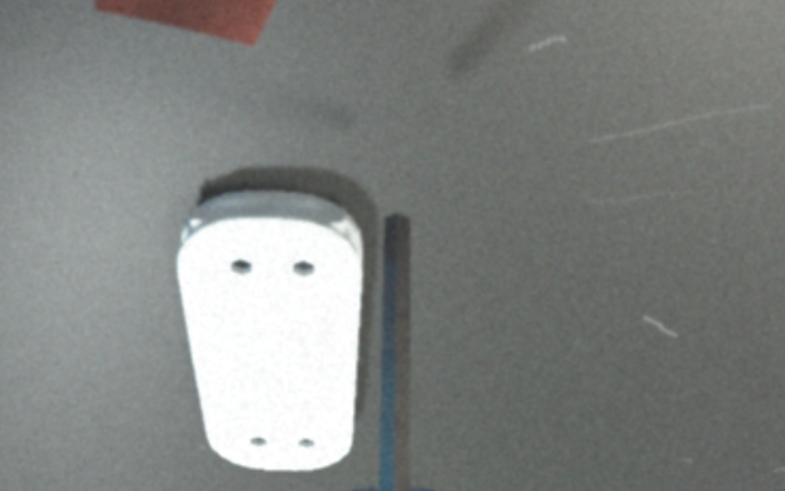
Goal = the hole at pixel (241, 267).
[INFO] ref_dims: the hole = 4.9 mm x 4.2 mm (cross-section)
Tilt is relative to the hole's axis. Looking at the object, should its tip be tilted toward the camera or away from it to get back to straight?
away

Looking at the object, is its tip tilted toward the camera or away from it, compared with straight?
toward

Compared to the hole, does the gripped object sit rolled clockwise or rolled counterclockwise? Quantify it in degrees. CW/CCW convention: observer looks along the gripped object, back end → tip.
Can't tell exactly from this view: somewhere between 8° clockwise and 21° counterclockwise. I'd look again from closer, or from another side.

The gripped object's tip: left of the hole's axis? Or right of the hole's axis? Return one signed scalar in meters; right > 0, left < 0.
0.0248

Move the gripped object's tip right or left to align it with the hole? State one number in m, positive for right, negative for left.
-0.0248

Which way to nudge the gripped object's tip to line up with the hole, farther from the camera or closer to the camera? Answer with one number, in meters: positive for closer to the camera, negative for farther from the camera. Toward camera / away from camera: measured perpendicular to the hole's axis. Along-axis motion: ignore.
-0.0251

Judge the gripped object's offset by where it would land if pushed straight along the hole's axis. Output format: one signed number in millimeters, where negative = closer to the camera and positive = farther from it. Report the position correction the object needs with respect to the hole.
25.1

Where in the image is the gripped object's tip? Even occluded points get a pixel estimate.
[396, 220]

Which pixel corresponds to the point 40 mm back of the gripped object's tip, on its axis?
[394, 463]

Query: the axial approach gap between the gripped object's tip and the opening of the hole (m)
0.0114 m

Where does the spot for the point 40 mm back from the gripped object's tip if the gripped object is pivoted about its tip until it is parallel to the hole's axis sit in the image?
[397, 444]

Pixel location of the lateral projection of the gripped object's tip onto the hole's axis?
[234, 315]

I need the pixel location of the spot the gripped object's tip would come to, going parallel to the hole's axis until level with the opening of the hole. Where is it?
[396, 172]
